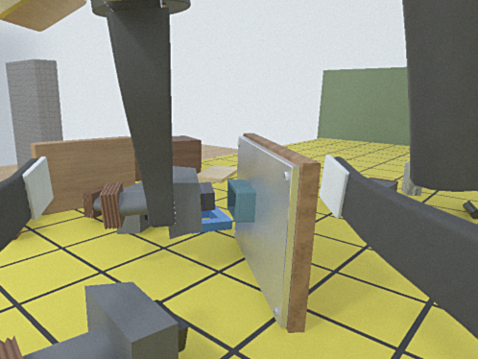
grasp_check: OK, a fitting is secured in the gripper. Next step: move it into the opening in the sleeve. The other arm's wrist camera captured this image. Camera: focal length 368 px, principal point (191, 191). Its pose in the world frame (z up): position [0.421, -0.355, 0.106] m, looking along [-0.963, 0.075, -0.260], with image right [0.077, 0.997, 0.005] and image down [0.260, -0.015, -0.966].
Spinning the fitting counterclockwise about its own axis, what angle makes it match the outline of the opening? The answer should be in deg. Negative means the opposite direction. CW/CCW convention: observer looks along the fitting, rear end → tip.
+2
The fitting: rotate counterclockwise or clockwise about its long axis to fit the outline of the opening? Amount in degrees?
Counterclockwise, 2 deg
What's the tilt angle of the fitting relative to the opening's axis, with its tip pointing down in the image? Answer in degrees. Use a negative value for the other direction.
-4
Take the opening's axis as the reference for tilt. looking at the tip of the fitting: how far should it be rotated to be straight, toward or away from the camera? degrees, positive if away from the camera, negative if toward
+3°
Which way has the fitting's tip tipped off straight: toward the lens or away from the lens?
Toward the lens, by 3°.
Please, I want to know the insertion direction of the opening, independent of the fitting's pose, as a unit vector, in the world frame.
[0.00, 1.00, 0.00]
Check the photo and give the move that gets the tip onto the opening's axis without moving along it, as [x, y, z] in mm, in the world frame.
[-1.4, 0.0, -3.4]
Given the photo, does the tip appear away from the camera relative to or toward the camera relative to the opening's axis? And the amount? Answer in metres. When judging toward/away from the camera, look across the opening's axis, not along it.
Hard to tell from this view: somewhere between 0.007 m toward and 0.009 m away. A closer look or another angle would help.
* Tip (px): (213, 196)
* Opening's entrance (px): (231, 200)
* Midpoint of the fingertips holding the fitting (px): (163, 211)
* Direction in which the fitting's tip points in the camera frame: [1.00, -0.09, 0.03]
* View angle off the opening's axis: 79 deg
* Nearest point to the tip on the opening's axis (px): (212, 200)
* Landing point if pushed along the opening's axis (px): (232, 195)
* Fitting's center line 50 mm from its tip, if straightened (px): (136, 197)
